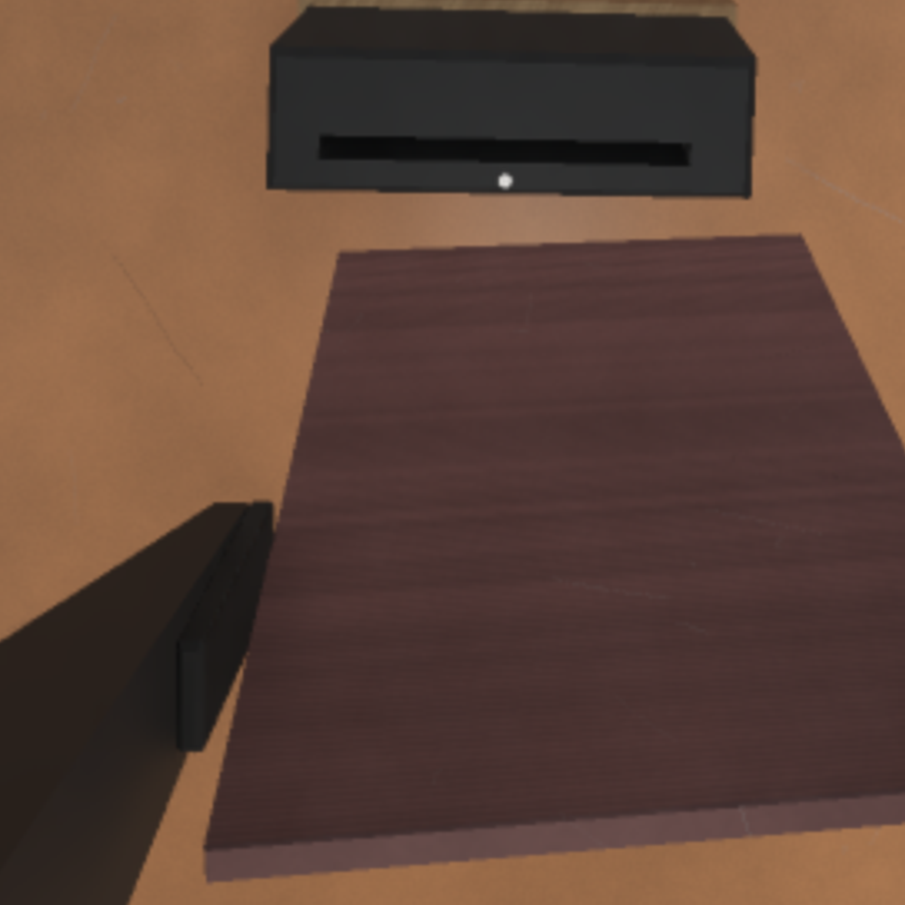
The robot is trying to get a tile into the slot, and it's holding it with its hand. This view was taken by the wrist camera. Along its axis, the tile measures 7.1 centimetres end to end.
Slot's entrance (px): (506, 150)
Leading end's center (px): (573, 252)
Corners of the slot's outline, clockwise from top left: (318, 135), (691, 142), (690, 166), (318, 159)
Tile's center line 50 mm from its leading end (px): (615, 578)
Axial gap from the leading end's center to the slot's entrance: 39.5 mm
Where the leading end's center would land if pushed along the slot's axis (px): (567, 151)
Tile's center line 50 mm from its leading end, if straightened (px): (590, 496)
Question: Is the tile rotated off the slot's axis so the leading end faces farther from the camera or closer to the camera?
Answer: Closer
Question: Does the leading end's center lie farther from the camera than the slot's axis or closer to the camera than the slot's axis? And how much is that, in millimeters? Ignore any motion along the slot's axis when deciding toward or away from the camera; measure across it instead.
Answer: 0.0 mm
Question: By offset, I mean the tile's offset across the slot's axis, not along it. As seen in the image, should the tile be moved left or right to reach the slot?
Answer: Left
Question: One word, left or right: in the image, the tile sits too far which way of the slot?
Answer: right
